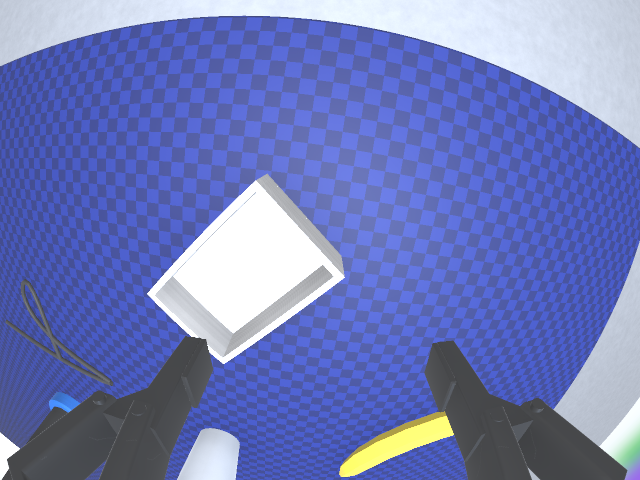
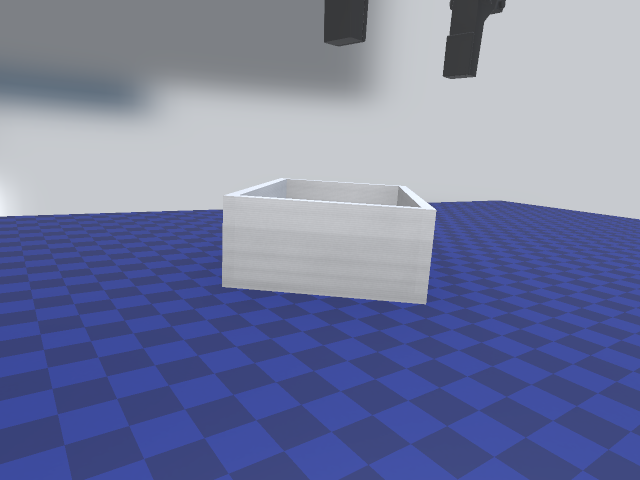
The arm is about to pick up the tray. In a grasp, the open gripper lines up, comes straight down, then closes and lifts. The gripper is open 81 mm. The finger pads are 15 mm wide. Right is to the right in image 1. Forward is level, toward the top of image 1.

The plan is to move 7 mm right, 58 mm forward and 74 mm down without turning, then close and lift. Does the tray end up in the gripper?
No.

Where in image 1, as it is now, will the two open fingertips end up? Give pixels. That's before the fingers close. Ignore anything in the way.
[257, 171] and [409, 174]
